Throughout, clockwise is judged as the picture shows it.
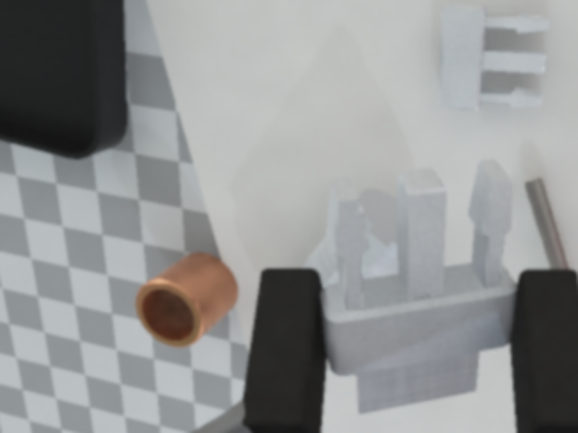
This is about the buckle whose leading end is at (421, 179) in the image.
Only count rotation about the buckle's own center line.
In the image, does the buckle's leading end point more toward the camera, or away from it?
Toward
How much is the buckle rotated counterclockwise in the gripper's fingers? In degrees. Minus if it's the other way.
15.5
